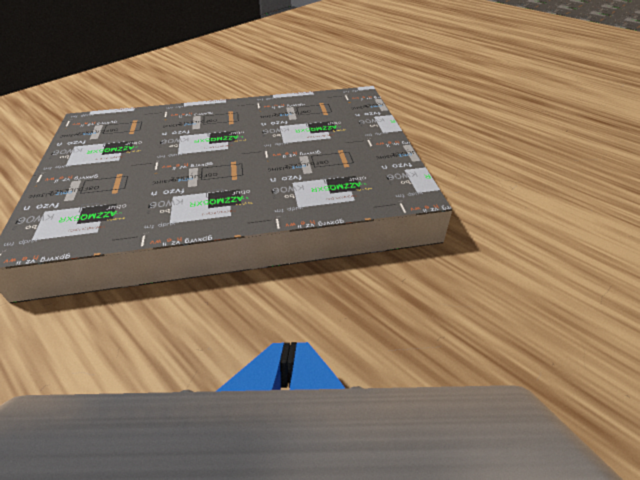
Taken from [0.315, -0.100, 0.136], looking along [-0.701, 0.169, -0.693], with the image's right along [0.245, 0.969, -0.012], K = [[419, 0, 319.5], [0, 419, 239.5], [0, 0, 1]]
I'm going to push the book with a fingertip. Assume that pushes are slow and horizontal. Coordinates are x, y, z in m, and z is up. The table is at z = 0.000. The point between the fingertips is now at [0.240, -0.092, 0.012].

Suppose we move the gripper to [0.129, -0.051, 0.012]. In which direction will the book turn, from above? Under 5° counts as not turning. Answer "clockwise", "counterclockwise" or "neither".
counterclockwise

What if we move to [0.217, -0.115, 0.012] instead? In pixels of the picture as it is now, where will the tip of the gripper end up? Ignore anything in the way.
[217, 313]
